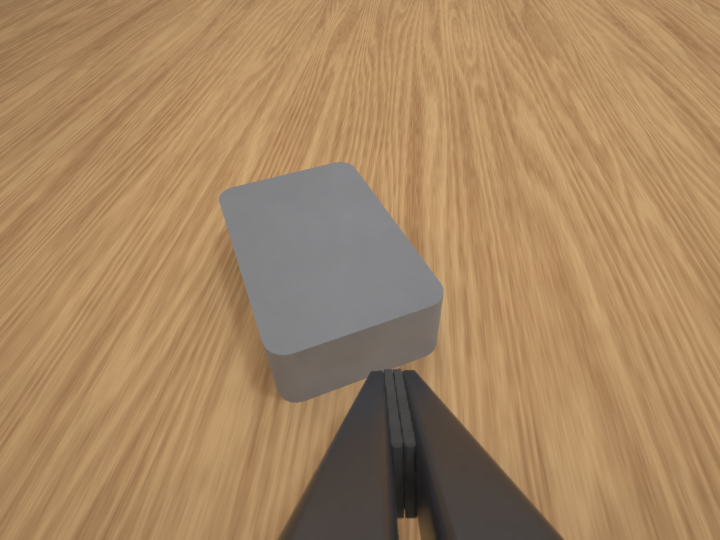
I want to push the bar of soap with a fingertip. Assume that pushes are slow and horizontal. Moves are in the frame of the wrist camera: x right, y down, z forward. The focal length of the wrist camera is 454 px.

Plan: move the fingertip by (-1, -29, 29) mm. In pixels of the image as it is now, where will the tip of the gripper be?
(383, 288)

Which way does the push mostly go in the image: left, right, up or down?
up

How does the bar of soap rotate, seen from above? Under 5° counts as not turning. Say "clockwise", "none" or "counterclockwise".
counterclockwise
